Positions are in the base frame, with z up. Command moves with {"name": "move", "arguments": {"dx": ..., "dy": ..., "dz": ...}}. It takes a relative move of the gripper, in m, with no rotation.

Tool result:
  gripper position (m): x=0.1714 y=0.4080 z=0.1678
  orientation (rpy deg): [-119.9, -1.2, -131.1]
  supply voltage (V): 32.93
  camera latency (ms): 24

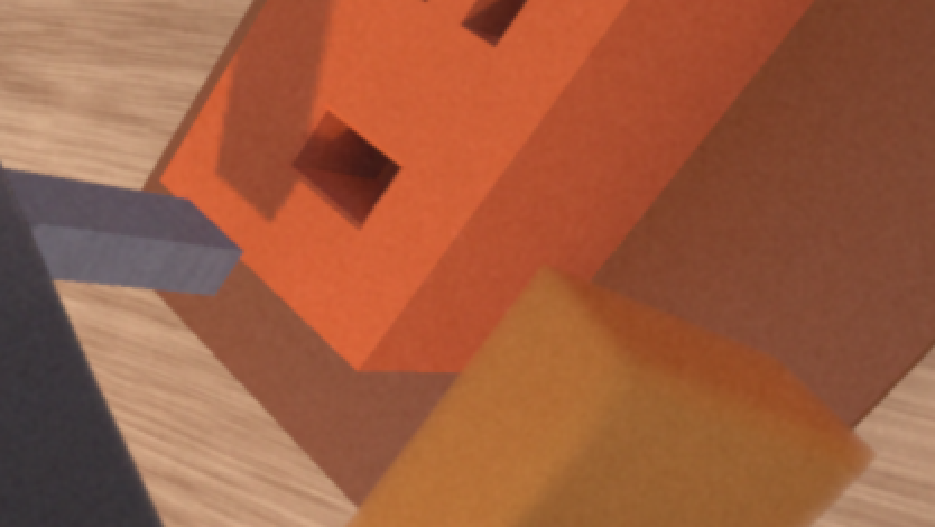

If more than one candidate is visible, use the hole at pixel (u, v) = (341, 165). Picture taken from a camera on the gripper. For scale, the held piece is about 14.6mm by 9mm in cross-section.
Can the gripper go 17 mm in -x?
{"name": "move", "arguments": {"dx": -0.0170, "dy": 0.0000, "dz": 0.0000}}
